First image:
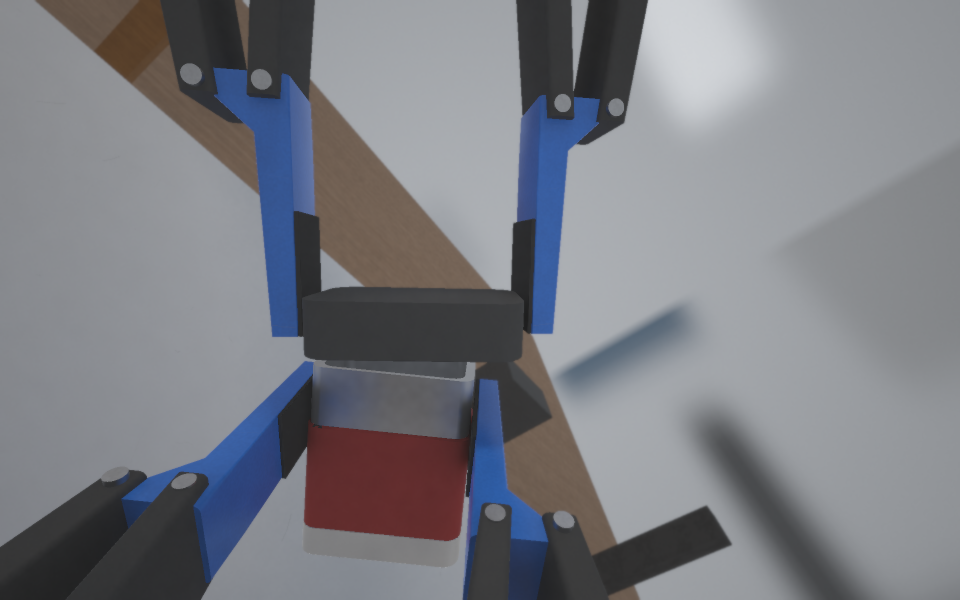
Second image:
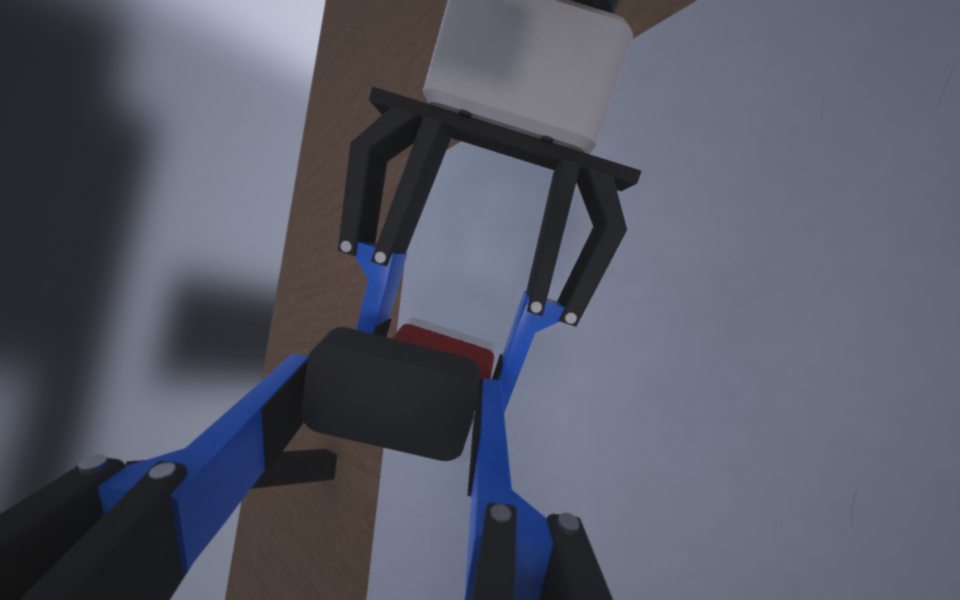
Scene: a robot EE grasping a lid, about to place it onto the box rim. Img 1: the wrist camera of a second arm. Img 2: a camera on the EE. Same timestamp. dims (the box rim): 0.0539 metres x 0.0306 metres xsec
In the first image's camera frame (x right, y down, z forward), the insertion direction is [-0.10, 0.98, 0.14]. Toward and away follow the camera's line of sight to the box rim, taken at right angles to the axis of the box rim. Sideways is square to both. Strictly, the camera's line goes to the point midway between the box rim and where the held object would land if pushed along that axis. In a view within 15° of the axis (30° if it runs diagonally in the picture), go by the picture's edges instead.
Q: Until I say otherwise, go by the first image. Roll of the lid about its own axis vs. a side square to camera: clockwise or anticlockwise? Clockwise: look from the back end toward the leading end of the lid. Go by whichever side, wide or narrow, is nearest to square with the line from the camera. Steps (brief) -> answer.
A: Across its leading end, its midline runs from (320, 343) to (517, 346)
Square to the camera, that would run from (316, 346) to (515, 343)
So it's rolled about 7° clockwise
Final answer: clockwise

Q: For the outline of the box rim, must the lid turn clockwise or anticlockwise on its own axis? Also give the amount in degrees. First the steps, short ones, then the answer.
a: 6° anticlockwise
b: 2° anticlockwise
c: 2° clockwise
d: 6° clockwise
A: Across its leading end, its midline runs from (320, 343) to (517, 346)
Matched to the box rim, that would run from (321, 342) to (517, 347)
So it's rolled about 2° anticlockwise
Final answer: c

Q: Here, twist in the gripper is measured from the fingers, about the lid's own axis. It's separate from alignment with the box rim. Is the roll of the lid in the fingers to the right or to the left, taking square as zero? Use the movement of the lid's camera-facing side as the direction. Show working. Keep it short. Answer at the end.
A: Across its leading end, its midline runs from (320, 343) to (517, 346)
Square in the fingers, that would run from (316, 346) to (515, 343)
So it's rolled about 7° to the left
Final answer: left

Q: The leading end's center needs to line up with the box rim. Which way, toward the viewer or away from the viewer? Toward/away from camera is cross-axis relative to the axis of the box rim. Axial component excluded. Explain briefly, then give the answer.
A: The first image: leading end at (419, 344), box rim at (401, 360)
The second image: leading end at (398, 382), box rim at (415, 419)
Let g be the gap along the axis, d the offset away from the first image's camera, and s the offset to the right in the first image
s ≈ 5.6 mm
In the first image it looks 5.0 mm out along the axis: 0.95 g + 0.3 d - 0.01 s = 5.0
In the second image it looks -9.5 mm out along the axis: 0.6 g + 0.77 d + 0.22 s = -9.5
Solving: g = 12.9 mm, d = -24.0 mm
Final answer: away

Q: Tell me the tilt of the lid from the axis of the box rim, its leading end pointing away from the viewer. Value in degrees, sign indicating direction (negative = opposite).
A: -1

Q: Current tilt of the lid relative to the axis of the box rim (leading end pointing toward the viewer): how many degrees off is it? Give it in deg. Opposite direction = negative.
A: 1
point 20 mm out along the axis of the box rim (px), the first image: (405, 306)
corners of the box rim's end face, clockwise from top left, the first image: (308, 365), (341, 342), (476, 356), (474, 382)
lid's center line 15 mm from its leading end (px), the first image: (419, 295)
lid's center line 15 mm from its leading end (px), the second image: (388, 405)
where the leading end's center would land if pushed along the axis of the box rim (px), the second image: (407, 368)
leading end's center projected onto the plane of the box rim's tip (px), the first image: (416, 384)
